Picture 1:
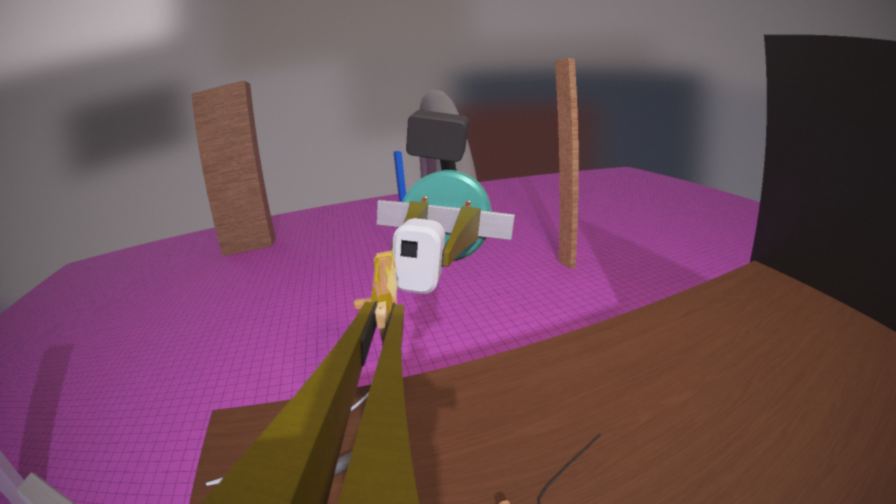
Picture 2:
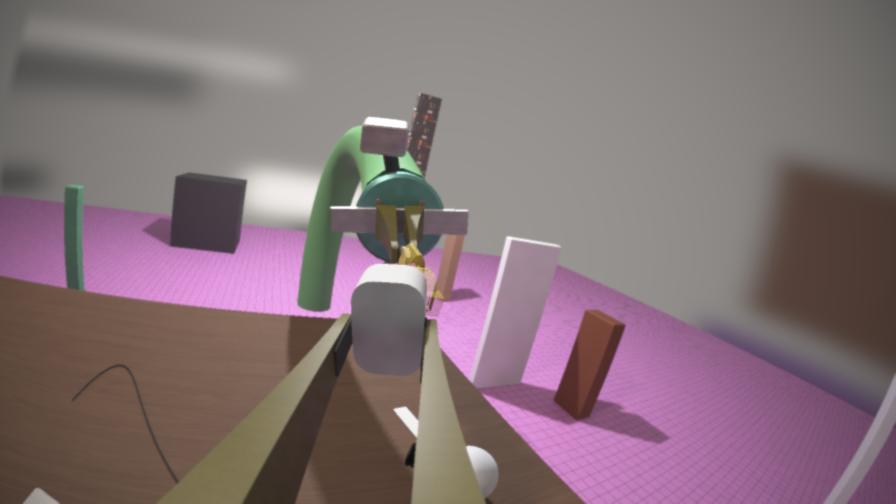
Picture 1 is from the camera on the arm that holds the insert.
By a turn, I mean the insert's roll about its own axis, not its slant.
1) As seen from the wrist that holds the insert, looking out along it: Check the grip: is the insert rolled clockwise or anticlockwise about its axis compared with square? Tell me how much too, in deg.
12° anticlockwise
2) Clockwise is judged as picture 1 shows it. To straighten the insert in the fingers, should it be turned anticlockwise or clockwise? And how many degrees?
12° clockwise
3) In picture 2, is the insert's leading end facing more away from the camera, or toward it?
toward
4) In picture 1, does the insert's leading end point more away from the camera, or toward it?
away
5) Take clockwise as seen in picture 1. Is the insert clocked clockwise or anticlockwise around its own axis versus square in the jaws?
anticlockwise
